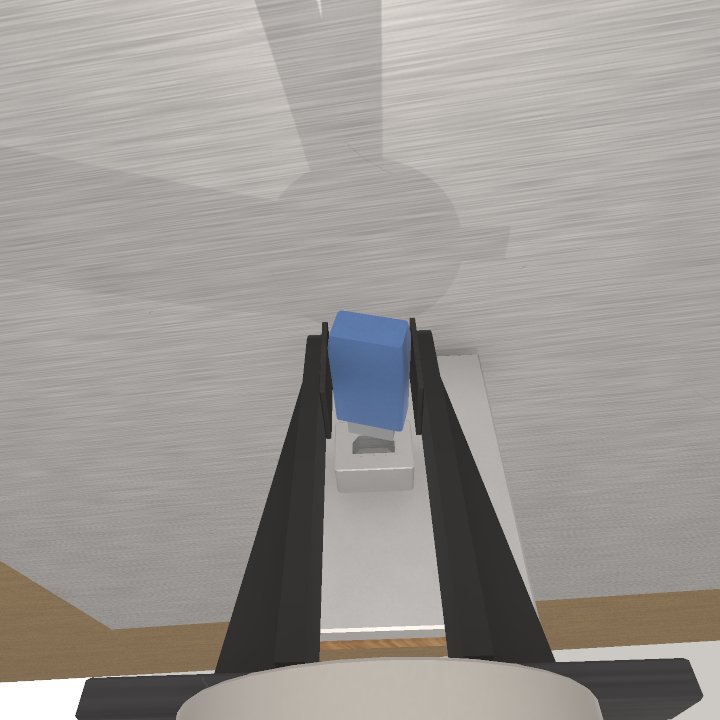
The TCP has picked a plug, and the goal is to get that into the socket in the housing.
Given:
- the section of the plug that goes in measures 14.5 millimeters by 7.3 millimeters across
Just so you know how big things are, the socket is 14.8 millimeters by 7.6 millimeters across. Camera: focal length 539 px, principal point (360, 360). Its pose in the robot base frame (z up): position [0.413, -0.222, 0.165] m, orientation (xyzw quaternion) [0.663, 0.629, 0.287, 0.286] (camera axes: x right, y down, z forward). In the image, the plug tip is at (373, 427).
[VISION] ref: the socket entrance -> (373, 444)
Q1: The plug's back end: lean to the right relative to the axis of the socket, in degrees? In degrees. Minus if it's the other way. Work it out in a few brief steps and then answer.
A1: Tip at (373, 427)
30 mm back along its center line: (370, 370)
If it were straight, that would be at (370, 366)
The difference has a component of 0.1 px to the right
At about 3.55 px/mm, that's 0.1 / 3.55 = 0.0 mm
Its back end leans asin(0.0 / 30) = 0° that way
=> 0

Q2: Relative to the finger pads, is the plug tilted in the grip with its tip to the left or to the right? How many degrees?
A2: 0°

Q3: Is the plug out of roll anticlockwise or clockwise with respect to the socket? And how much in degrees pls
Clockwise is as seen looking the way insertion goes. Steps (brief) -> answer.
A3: Across its tip, its midline runs from (351, 423) to (395, 431)
Matched to the socket, that would run from (350, 428) to (395, 426)
So it's rolled about 16° clockwise
=> clockwise, 16°

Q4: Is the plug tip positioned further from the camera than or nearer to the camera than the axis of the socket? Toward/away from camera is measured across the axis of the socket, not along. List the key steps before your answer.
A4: Tip at (373, 427), socket at (373, 444)
Gap along the axis ≈ 16.4 mm
Pushed straight in, it lands at (374, 454)
Its miss has a component of 10.8 px nearer to the camera
Scale that way ≈ 2.44 px/mm
Offset = 10.8 / 2.44 = 4.4 mm
=> nearer

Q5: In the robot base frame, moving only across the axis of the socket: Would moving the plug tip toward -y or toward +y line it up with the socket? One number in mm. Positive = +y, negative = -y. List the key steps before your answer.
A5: Move to the right ≈ -0.1 mm, along [0.00, 1.00, 0.00]
Move further from the camera ≈ 4.4 mm, along [0.00, 0.00, -1.00]
y: -0.1 × 1.0 + 4.4 × 0.0 = -0.1 mm
=> -0.1

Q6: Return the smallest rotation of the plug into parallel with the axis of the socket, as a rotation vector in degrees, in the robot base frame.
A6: [0, -3, 0]

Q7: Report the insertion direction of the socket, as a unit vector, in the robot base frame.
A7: [1.00, 0.00, 0.00]

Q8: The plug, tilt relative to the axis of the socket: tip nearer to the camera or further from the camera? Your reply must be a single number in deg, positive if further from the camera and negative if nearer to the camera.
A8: +3

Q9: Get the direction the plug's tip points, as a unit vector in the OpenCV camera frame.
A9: [0.04, 0.63, 0.77]

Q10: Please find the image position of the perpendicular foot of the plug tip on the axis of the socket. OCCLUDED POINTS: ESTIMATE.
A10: (372, 416)

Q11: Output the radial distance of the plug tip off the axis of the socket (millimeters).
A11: 4.4 mm
